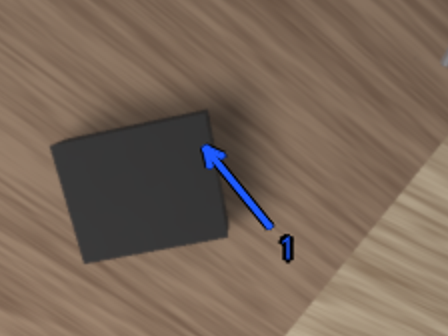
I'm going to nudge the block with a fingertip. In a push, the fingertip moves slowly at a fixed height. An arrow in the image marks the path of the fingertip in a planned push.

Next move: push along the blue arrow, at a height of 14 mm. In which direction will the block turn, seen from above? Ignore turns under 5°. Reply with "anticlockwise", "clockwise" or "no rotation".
anticlockwise
